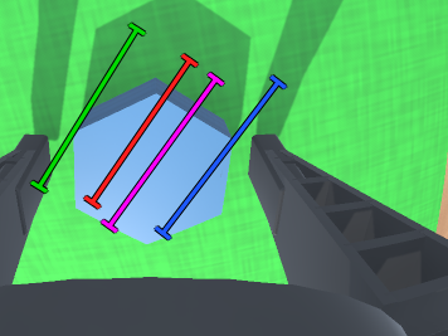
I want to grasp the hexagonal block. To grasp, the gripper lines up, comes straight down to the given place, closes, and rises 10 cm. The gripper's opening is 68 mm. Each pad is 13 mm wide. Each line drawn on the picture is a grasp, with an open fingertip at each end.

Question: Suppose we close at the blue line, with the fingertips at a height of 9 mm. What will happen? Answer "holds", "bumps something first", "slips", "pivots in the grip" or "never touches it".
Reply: bumps something first
